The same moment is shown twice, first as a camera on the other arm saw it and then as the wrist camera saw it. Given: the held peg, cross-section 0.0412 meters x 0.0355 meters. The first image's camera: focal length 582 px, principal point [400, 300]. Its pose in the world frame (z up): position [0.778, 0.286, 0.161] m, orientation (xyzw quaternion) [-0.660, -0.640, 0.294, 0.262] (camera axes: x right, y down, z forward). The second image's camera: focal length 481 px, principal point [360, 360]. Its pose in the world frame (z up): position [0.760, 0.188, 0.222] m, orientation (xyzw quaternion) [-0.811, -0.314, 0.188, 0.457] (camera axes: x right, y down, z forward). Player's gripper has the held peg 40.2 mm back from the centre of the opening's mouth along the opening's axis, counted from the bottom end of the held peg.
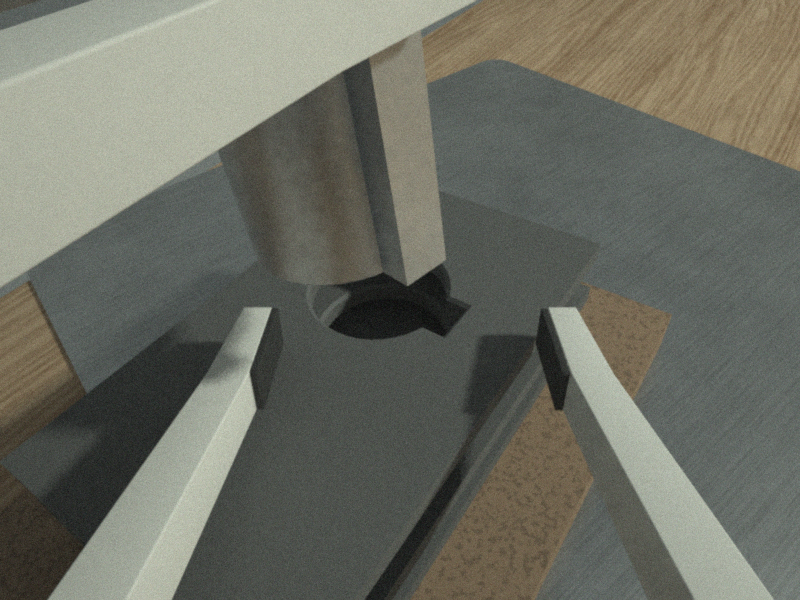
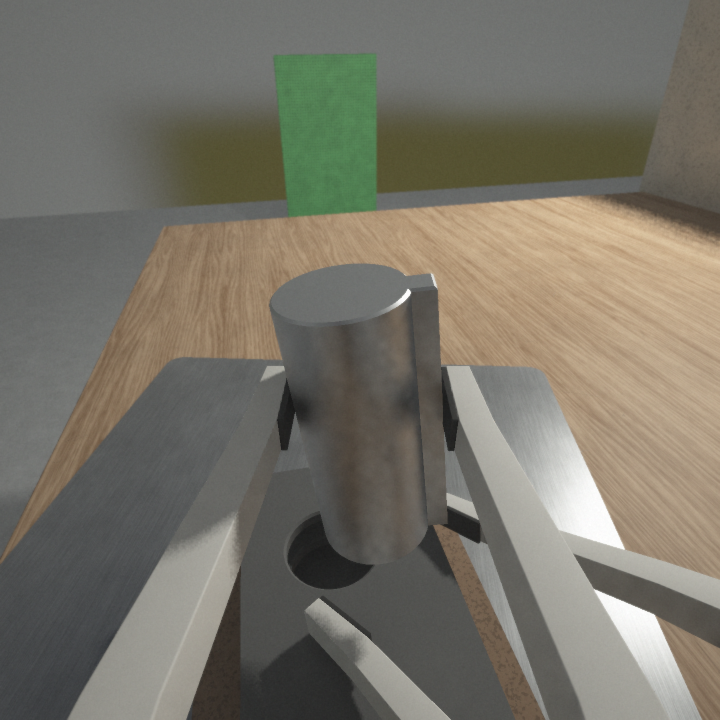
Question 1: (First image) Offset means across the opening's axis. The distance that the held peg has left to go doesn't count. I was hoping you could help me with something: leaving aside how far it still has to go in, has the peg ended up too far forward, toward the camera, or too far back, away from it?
forward
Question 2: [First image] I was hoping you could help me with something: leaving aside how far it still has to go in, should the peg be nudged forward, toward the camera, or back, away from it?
back
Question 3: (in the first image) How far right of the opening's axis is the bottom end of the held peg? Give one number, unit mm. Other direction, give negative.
-6.1
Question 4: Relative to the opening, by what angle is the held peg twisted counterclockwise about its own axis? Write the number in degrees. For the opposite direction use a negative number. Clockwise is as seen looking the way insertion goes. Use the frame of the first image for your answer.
-13
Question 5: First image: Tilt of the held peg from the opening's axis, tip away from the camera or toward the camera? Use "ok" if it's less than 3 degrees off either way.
toward
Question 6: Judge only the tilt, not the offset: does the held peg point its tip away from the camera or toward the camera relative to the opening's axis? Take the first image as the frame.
toward
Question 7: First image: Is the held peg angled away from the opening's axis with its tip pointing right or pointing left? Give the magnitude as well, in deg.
right, 5 degrees
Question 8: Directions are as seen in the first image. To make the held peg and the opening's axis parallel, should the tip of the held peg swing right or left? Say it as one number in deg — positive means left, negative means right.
5
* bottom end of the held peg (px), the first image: [344, 230]
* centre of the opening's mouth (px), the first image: [378, 286]
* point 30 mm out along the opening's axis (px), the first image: [368, 195]
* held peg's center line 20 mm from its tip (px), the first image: [322, 135]
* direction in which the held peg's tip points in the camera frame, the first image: [0.14, 0.76, 0.64]
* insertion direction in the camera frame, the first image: [0.05, 0.72, 0.69]
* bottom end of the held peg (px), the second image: [376, 519]
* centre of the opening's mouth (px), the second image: [331, 546]
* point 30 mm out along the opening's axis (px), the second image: [328, 494]
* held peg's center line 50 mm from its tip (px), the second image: [357, 401]
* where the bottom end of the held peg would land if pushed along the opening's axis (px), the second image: [376, 591]
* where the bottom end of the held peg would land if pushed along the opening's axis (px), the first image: [364, 362]
